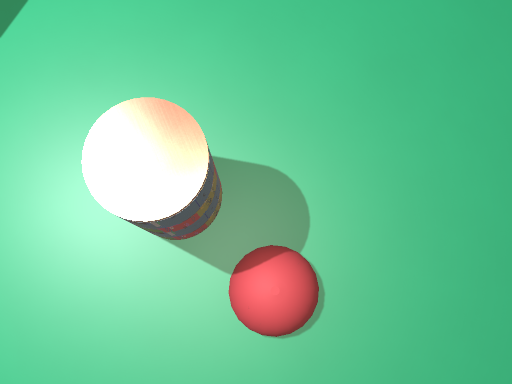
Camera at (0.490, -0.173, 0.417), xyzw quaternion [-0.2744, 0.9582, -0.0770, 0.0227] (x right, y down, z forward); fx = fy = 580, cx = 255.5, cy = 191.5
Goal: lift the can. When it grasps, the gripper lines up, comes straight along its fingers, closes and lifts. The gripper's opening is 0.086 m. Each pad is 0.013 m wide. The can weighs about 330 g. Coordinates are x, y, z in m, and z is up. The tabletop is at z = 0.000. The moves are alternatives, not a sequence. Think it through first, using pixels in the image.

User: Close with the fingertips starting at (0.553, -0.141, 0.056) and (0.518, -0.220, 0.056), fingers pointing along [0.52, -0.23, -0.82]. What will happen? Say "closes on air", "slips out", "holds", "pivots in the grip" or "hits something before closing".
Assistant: Open fingertips: (142, 275) and (258, 198)
Their height above the table: 0.056 m
Way in: clear.
Between the pads: nothing. They close 0.005 m to the side of it.
Answer: closes on air

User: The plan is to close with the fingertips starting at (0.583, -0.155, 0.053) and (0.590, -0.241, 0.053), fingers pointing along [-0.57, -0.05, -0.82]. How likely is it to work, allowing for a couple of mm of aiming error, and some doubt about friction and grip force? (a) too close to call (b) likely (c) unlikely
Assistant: Open fingertips: (116, 230) and (181, 113)
Their height above the table: 0.053 m
Way in: clear.
The fingers overlap it by 0.045 m from their tips.
Width at the pads: 0.063 m
Once gripped, the pads press on it about 15° from head-on.
Weight: about 330 g
Center of mass: (163, 179)
The pads can hold that.
Answer: b

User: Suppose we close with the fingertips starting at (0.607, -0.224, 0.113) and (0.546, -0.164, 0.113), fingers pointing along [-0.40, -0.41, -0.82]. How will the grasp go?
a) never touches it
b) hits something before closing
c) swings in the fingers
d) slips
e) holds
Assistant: Open fingertips: (124, 89) and (156, 243)
Their height above the table: 0.113 m
Way in: clear.
The fingers overlap it by 0.015 m from their tips.
Width at the pads: 0.065 m
Once gripped, the pads press on it head-on.
Weight: about 330 g
Center of mass: (163, 179)
The pads can hold that.
Answer: e
